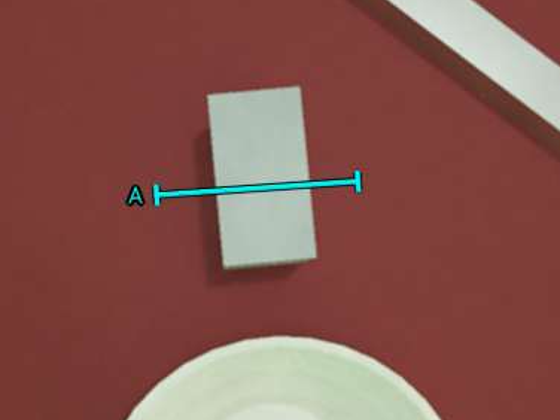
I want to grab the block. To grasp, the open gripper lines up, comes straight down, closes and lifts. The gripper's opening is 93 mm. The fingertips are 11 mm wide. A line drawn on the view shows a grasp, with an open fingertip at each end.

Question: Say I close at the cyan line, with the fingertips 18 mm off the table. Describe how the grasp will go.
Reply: It's held firmly, and lifts cleanly.
